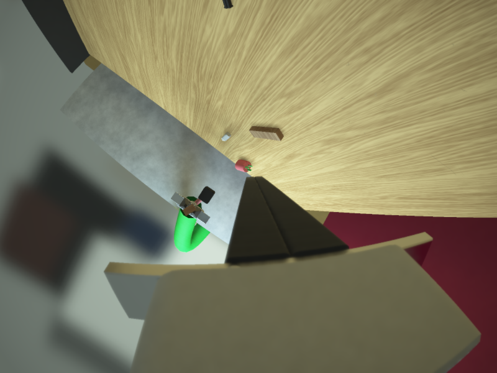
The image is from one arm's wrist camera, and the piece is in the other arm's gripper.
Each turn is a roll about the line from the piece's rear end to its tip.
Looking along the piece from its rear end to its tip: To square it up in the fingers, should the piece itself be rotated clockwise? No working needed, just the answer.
Yes

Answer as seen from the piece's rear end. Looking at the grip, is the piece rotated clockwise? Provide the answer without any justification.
No

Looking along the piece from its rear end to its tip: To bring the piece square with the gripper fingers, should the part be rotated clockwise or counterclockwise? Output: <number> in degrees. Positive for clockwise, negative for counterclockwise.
23
